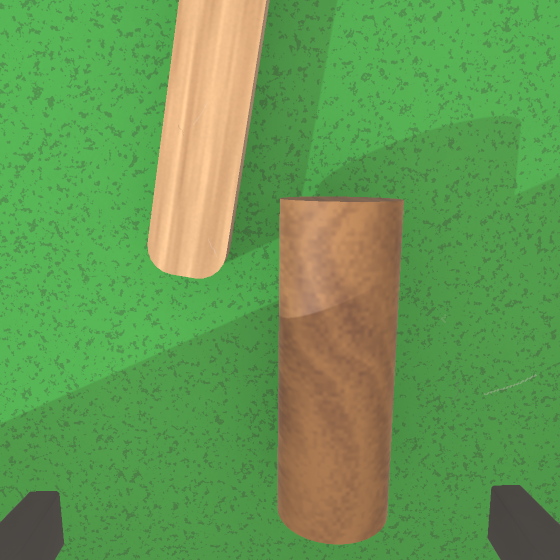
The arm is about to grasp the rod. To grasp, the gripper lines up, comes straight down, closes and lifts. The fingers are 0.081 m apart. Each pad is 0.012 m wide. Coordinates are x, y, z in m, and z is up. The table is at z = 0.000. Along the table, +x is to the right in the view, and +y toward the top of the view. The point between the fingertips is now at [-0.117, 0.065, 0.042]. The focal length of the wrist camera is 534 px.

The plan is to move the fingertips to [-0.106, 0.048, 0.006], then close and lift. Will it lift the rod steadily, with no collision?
Yes
